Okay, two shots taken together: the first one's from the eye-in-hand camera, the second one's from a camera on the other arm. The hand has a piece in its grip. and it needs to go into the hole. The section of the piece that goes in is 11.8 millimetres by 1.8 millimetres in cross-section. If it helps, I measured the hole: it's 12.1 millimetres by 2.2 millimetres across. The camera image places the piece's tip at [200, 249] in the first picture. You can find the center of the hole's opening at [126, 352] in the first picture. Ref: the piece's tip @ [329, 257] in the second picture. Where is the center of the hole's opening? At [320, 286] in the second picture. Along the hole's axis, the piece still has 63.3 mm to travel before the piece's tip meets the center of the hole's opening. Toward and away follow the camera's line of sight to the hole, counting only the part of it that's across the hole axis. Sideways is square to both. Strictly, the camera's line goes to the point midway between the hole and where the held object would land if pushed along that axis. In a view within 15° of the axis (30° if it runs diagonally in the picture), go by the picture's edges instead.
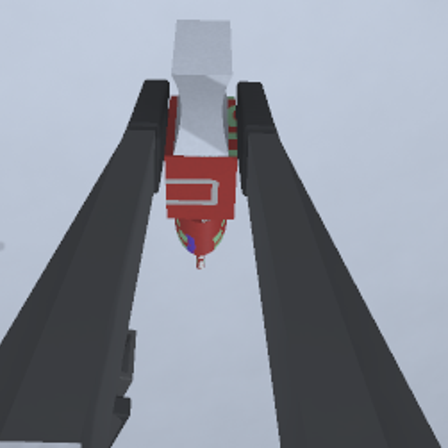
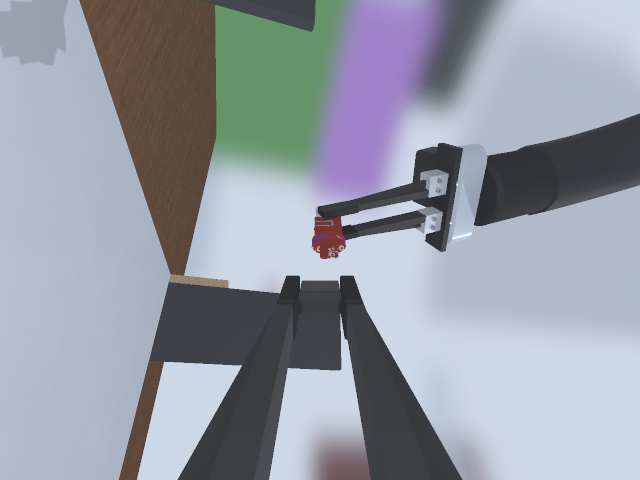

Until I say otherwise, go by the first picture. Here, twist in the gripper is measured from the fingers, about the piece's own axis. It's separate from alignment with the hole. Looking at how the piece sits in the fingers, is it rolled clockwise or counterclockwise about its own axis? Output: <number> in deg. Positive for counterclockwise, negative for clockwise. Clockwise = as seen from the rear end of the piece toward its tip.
0
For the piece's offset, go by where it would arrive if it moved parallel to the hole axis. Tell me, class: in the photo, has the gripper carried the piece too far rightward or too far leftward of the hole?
It has carried it too far rightward.
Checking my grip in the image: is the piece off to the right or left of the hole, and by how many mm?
Right, 5 mm
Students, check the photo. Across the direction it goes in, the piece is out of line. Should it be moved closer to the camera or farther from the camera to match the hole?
Farther
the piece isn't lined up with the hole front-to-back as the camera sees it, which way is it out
forward, toward the camera
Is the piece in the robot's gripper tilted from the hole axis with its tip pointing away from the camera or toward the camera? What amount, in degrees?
away, 8°
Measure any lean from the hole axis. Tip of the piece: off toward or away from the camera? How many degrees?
Away, 8°
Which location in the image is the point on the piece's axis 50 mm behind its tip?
[202, 100]
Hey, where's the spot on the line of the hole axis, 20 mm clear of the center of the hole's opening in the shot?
[144, 318]
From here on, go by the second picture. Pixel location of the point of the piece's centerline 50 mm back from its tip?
[327, 221]
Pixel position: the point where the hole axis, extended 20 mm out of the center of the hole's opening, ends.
[320, 273]
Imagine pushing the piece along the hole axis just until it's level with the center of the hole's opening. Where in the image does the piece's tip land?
[333, 291]
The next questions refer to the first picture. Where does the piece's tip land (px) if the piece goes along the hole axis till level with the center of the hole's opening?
[132, 372]
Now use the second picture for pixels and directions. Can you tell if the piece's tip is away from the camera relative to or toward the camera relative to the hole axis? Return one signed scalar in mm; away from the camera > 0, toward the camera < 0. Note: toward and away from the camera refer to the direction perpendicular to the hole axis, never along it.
3
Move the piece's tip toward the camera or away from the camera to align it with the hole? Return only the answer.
toward
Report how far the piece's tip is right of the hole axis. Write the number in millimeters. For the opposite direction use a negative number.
6
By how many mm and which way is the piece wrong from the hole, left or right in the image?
6 mm right
